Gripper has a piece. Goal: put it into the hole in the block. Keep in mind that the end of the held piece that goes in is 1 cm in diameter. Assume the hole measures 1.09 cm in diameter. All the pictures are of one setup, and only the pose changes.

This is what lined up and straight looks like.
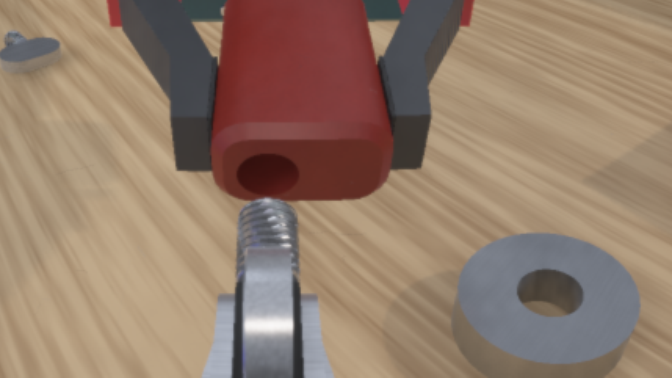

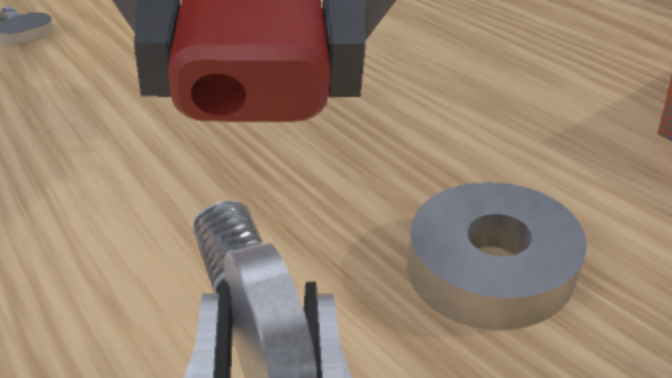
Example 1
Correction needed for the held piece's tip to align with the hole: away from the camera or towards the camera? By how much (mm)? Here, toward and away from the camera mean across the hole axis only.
0.9 mm towards

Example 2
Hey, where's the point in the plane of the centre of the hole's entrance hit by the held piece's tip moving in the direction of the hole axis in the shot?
x=229, y=99

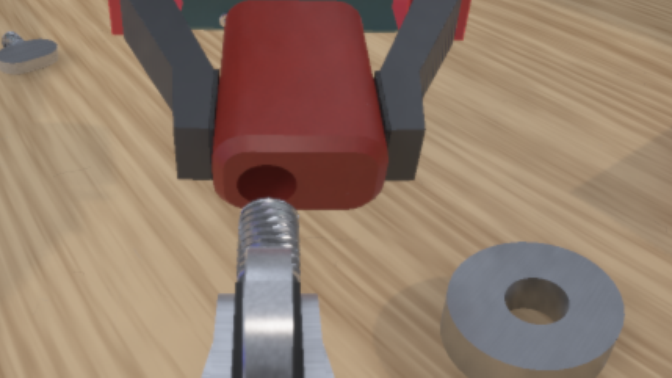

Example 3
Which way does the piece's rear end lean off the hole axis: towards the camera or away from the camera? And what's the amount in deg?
0°

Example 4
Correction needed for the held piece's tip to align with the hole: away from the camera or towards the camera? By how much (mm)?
4.6 mm away

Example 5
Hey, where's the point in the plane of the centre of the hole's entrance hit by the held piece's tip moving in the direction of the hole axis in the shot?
x=268, y=168

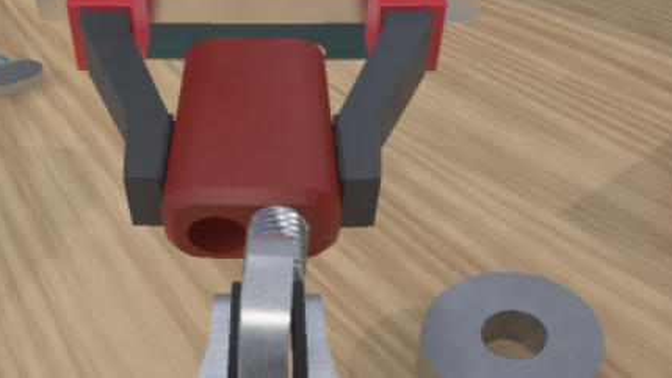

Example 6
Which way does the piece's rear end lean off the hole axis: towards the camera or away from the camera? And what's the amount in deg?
10° towards

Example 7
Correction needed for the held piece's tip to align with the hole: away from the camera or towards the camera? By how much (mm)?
7.4 mm away

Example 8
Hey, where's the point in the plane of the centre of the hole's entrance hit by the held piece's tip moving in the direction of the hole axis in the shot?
x=278, y=211

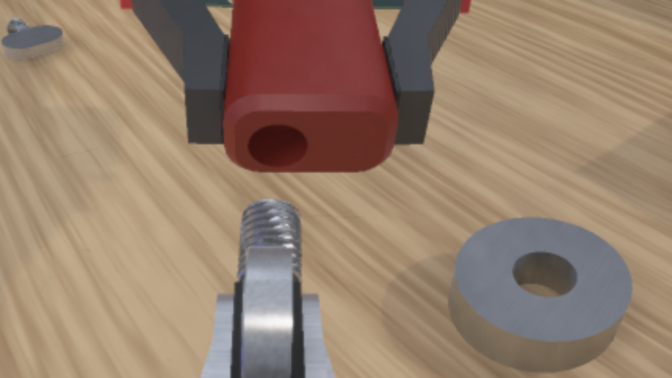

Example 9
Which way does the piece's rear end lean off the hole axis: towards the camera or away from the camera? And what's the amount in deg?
1° towards

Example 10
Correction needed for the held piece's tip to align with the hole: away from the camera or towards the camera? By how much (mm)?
0.6 mm towards

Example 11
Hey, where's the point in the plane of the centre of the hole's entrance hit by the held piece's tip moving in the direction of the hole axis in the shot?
x=270, y=148

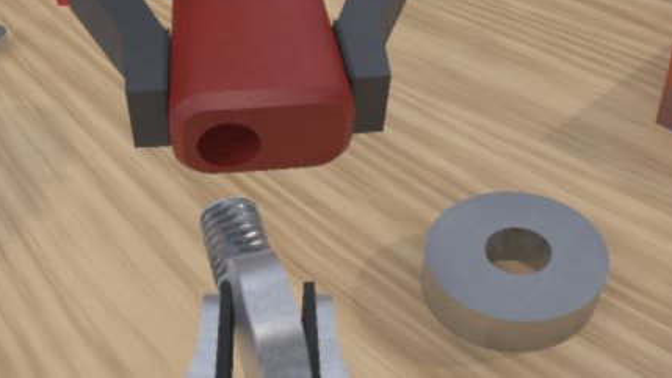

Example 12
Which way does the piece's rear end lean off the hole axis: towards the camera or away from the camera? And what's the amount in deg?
3° away

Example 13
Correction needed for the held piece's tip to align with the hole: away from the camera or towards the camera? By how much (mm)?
4.0 mm towards

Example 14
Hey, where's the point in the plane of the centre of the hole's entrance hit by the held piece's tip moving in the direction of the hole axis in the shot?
x=224, y=162

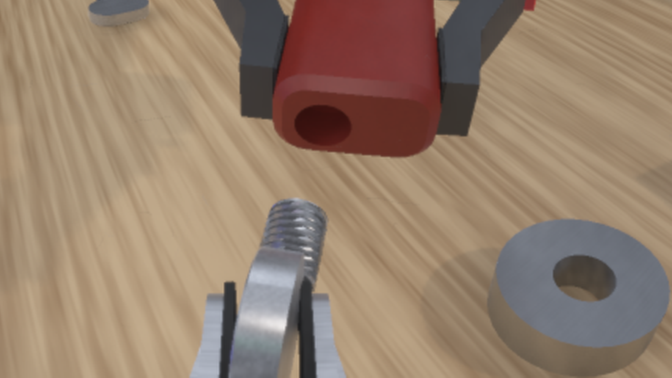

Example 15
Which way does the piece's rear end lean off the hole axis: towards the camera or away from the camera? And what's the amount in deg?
0°

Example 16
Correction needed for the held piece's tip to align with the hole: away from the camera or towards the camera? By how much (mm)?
1.3 mm away

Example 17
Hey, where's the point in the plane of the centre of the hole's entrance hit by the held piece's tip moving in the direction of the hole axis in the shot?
x=314, y=119
